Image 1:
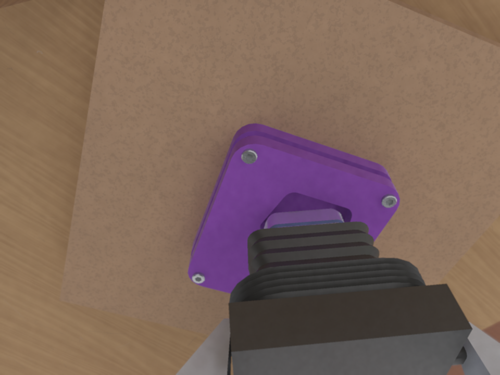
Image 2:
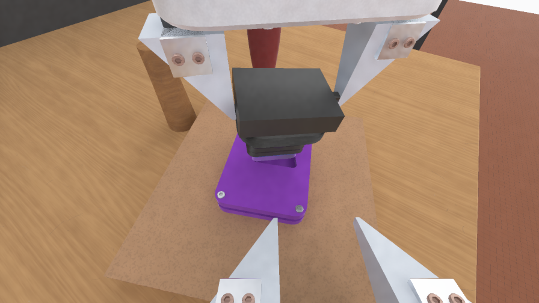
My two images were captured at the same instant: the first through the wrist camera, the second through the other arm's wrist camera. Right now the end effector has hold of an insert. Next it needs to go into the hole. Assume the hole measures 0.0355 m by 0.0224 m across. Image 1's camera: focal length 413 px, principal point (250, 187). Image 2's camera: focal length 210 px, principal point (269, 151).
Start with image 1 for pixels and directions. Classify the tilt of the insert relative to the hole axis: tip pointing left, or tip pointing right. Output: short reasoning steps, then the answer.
Tip at (301, 231)
50 mm back along its center line: (334, 355)
If it were straight, that would be at (318, 347)
The difference has a component of 14.8 px right
At about 3.57 px/mm, that's 14.8 / 3.57 = 4.1 mm
Its rear end leans asin(4.1 / 50) = 5° that way, so its tip points left
Answer: left

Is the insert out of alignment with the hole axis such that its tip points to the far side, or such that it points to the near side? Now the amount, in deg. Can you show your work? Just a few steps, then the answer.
If it were straight, the insert would be seen about 41° from end-on
It's seen about 47° from end-on
Its rear end leans 47 - 41 = 6° to the far side, so its tip points to the near side
Answer: near side, 6°

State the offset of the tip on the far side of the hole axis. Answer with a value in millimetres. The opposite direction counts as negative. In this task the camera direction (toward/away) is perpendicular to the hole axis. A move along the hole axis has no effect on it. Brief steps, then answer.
Image 1: tip at (301, 231), hole at (310, 222)
Image 2: tip at (271, 149), hole at (276, 154)
Let g be the gap along the axis, d the offset away from image 1's camera, and s the offset to the right in image 1
s ≈ -3.6 mm
In image 1 it looks 2.8 mm out along the axis: 0.64 g + 0.77 d + 0.01 s = 2.8
In image 2 it looks 3.8 mm out along the axis: 0.62 g - 0.71 d + 0.34 s = 3.8
Solving: g = 6.3 mm, d = -1.6 mm
Answer: -1.6

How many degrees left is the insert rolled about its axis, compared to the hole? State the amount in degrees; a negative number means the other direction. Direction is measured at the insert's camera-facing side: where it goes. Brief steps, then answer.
Across its tip, its midline runs from (259, 234) to (344, 227)
Matched to the hole, that would run from (262, 222) to (339, 238)
So it's rolled about 21° left
Answer: 21
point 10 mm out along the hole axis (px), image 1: (313, 239)
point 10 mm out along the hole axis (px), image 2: (276, 146)
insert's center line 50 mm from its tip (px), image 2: (283, 101)
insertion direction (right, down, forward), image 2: [-0.02, 0.62, 0.78]
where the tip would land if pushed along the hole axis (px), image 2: (271, 153)
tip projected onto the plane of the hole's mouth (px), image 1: (300, 220)
